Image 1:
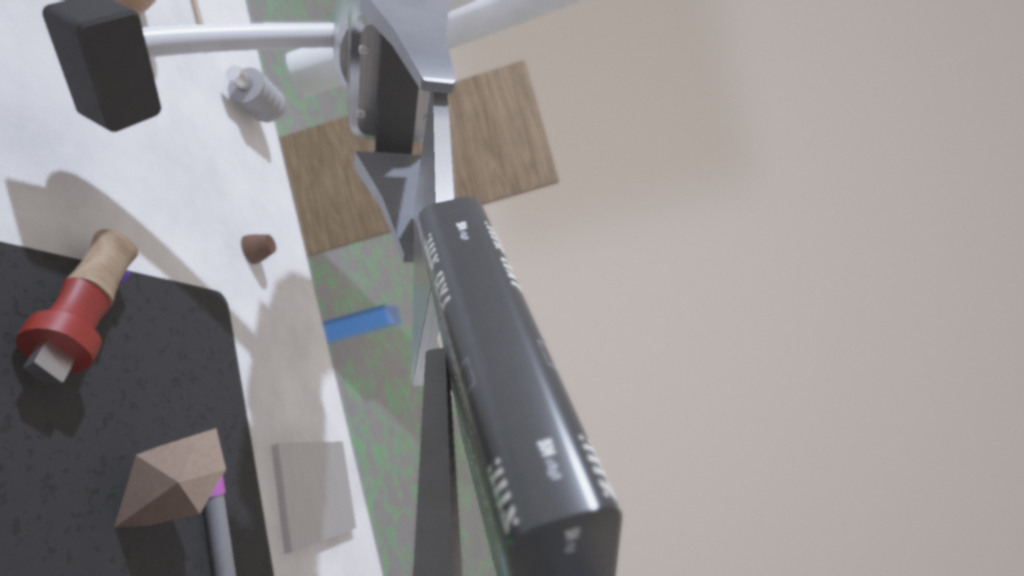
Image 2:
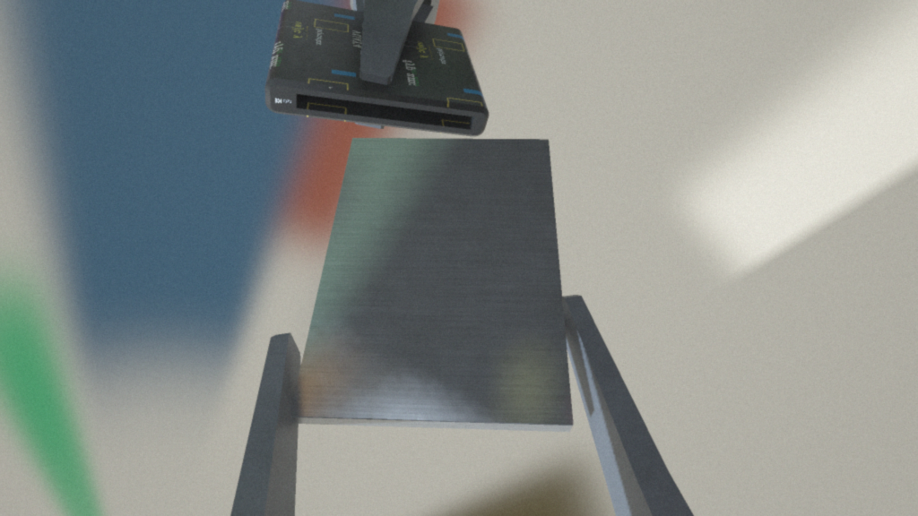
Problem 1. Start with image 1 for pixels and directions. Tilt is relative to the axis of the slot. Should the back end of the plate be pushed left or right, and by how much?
Left, 10.7°
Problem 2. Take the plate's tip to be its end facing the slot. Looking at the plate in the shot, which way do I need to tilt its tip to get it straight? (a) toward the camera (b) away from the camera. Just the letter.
a
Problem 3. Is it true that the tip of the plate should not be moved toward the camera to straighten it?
No
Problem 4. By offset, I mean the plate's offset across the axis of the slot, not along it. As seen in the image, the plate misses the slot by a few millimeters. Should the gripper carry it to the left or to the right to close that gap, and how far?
To the right, 9.5 mm
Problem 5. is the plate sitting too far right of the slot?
no
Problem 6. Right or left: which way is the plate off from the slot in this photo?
It's off to the left.
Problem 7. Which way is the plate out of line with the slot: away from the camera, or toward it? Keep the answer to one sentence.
It is out of line away from the camera.
